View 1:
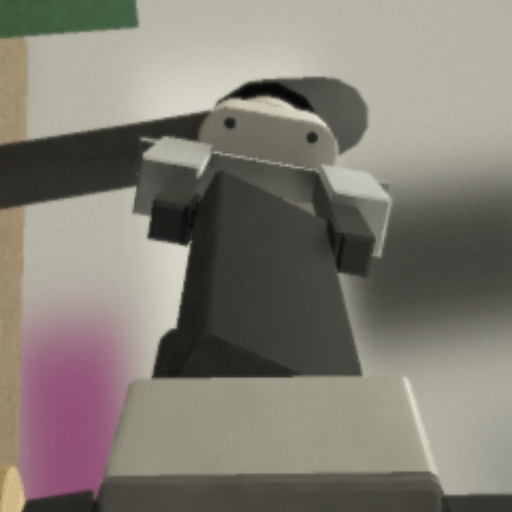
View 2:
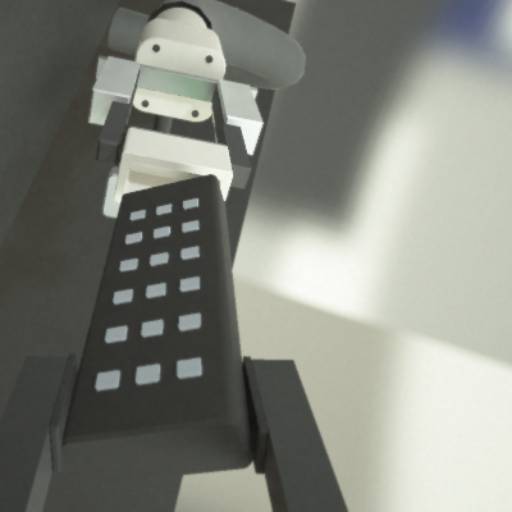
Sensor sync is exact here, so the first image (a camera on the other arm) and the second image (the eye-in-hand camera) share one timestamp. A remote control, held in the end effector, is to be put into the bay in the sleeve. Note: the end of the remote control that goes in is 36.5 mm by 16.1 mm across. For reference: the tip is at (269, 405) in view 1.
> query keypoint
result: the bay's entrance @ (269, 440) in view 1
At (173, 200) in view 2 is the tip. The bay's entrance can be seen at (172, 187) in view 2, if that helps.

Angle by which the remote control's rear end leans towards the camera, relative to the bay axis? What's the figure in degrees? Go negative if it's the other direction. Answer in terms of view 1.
0
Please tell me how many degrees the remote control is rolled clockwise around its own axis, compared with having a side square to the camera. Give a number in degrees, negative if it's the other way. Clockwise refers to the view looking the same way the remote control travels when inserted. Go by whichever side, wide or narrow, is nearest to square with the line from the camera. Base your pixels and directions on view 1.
-30
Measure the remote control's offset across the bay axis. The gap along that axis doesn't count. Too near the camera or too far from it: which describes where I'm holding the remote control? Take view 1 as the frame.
Too far from it.
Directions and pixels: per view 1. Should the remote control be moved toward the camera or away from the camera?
toward the camera
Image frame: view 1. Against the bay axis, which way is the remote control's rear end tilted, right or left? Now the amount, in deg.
1° left
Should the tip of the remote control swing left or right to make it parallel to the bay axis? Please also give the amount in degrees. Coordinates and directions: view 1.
1° left
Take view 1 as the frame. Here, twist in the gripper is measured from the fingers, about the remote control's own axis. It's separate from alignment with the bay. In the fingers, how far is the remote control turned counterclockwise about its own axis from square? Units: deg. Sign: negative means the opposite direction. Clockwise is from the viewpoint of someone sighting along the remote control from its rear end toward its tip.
18
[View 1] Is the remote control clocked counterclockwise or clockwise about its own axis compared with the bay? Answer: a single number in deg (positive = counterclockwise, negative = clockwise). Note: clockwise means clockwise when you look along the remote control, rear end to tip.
28
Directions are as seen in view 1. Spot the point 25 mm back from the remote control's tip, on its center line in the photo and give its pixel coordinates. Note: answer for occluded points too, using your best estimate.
(266, 332)
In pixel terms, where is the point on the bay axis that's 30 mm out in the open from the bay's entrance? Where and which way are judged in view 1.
(268, 340)
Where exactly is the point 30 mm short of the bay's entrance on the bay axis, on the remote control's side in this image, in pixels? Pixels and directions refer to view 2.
(170, 235)
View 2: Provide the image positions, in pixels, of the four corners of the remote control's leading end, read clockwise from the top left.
(122, 194), (214, 173), (224, 206), (135, 225)
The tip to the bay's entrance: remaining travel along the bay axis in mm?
14.5 mm
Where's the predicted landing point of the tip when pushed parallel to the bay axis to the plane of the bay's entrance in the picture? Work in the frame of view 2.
(174, 179)
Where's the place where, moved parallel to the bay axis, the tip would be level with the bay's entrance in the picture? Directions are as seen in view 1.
(269, 459)
